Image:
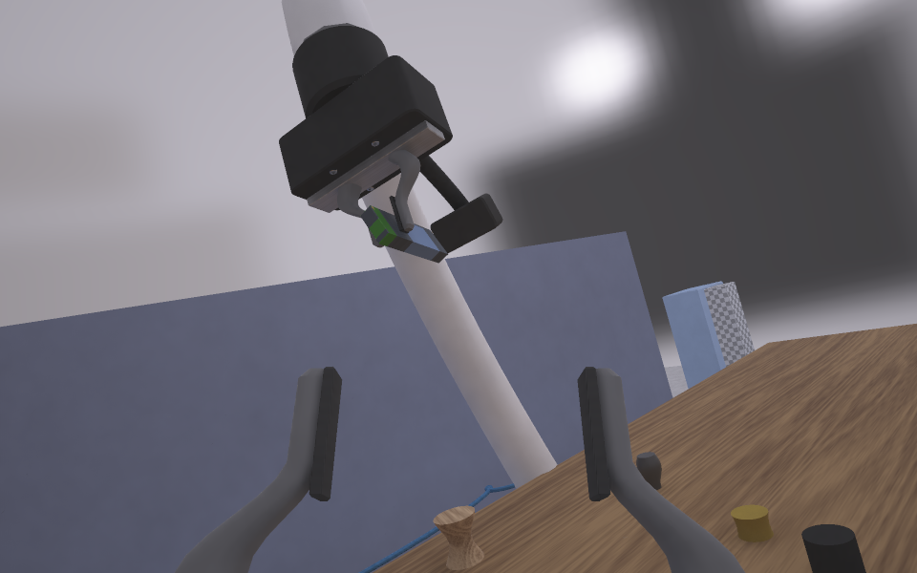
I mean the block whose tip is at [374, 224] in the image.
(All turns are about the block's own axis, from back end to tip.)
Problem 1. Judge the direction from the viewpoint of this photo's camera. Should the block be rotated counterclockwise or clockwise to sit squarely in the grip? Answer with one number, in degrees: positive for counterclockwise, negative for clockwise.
-17.6
